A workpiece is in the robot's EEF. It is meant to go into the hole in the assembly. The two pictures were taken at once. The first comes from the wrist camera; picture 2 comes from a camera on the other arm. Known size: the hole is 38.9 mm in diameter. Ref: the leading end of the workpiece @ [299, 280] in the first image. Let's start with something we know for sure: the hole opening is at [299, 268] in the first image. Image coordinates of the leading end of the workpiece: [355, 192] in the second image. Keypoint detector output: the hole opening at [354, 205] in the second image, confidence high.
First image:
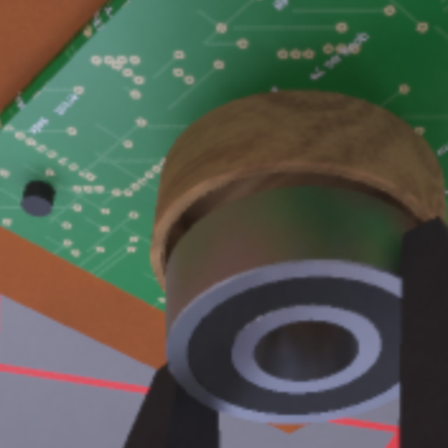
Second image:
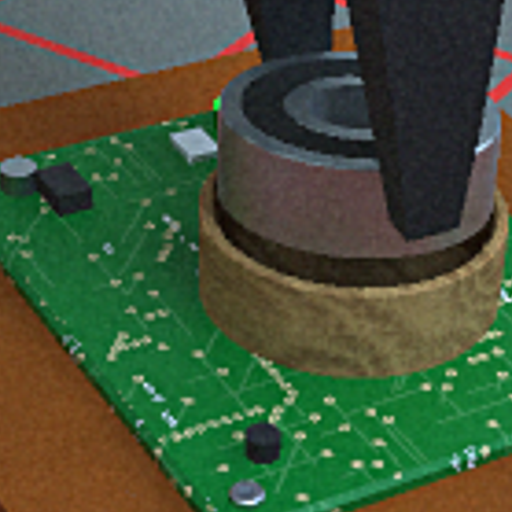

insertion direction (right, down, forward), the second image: [-0.07, 0.74, 0.67]
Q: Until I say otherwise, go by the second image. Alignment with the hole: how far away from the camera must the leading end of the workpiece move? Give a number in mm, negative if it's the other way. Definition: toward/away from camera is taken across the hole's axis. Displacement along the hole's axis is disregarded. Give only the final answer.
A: 0.0
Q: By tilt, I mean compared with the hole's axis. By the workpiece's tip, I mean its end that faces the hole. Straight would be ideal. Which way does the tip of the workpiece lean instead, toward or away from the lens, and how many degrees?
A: Toward the lens, 6°
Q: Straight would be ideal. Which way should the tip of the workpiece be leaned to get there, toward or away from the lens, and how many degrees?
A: Away from the lens, 6°
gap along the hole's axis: 2.0 mm
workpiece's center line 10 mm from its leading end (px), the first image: [304, 336]
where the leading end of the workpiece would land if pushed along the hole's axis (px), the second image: [354, 205]
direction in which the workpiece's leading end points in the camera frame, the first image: [-0.08, -0.81, 0.58]
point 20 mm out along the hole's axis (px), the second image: [362, 75]
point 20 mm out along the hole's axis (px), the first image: [296, 386]
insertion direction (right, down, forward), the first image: [0.02, -0.82, 0.57]
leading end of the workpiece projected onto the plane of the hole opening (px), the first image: [299, 268]
